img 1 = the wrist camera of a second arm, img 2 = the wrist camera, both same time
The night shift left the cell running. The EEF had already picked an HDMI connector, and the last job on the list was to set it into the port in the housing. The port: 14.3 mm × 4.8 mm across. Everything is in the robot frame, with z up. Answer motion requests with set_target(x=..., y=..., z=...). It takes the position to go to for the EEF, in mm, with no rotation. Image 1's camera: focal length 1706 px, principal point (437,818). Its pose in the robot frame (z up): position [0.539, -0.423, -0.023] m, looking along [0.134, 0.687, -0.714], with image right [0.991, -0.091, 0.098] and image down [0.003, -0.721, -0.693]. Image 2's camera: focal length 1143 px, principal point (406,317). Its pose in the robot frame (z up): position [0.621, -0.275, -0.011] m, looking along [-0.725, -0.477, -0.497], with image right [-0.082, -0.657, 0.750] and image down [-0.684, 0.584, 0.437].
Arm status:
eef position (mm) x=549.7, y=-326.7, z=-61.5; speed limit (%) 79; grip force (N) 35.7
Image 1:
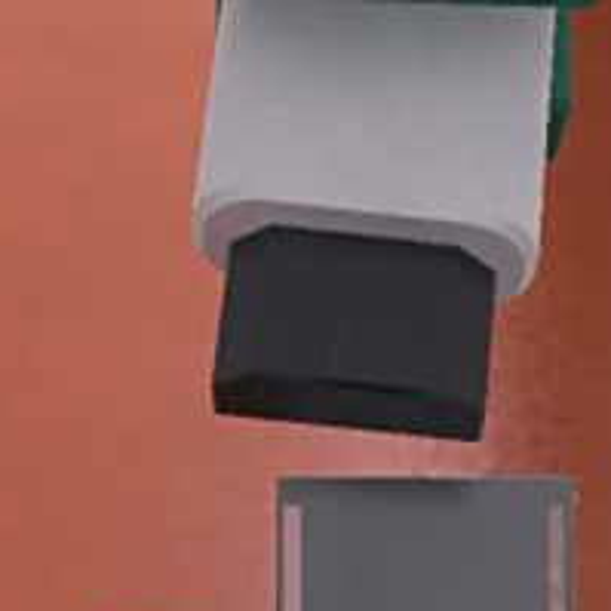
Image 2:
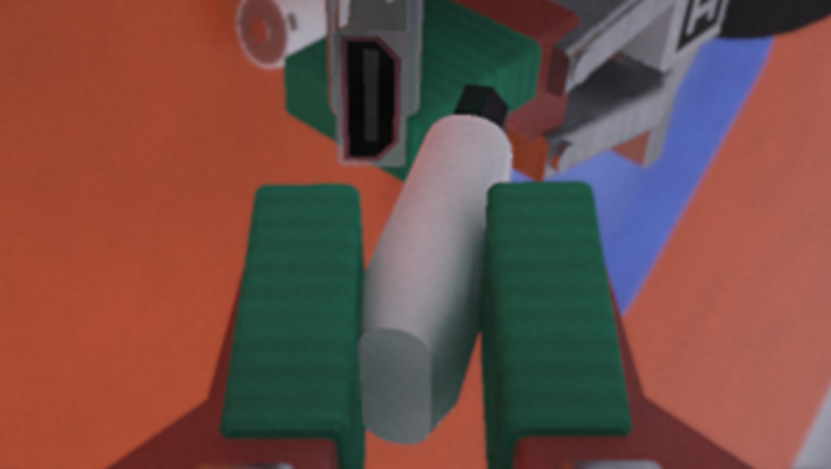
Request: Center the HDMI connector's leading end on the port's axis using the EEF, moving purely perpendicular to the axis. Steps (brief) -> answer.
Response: Now at x=549.7, y=-326.7, z=-61.5
Move by x=5.4, y=7.5, z=-8.7
x: 549.7 + 5.4 = 555.1
y: -326.7 + 7.5 = -319.2
z: -61.5 - 8.7 = -70.2
Final answer: set_target(x=555.1, y=-319.2, z=-70.2)

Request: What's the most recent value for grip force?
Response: 35.7 N

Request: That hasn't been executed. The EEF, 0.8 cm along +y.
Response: set_target(x=549.7, y=-318.7, z=-61.5)
